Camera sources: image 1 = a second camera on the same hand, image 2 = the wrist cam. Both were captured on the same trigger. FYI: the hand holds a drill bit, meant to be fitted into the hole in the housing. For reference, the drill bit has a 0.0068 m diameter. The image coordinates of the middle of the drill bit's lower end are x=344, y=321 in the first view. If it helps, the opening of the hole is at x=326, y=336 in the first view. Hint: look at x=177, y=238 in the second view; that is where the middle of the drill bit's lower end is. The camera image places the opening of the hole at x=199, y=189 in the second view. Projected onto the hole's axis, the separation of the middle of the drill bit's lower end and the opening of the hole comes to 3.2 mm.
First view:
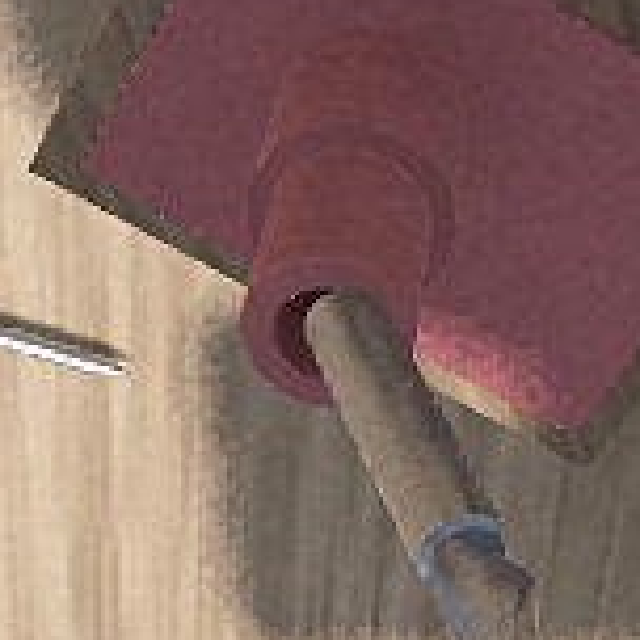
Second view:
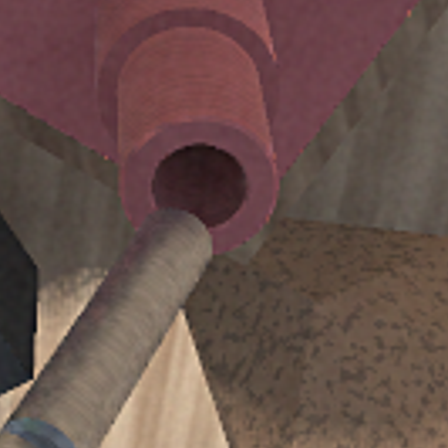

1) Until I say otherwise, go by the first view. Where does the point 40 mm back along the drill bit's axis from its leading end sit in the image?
x=492, y=607

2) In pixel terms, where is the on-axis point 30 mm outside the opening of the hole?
x=281, y=552

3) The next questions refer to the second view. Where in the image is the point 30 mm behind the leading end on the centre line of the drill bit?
x=56, y=430

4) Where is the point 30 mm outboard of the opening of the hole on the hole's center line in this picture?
x=221, y=382

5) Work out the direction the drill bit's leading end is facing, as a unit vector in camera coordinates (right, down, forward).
[0.34, -0.37, 0.86]

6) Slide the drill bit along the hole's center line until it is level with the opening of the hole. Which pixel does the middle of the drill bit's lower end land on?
x=176, y=221

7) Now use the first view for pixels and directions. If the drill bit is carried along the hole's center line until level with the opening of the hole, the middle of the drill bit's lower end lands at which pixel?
x=348, y=301

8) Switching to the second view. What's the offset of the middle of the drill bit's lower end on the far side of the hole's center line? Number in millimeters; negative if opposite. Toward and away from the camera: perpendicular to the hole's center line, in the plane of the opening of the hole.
+3

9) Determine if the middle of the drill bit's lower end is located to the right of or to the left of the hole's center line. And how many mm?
Left, 2 mm

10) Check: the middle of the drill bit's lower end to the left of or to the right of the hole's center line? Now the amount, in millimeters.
Left, 2 mm

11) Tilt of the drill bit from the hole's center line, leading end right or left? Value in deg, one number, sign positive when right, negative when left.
+20

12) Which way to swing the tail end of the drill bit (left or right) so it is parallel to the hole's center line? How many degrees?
Right, 20 degrees

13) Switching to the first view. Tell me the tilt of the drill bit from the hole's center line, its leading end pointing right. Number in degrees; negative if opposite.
-19

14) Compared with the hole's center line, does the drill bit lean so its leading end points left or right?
Left
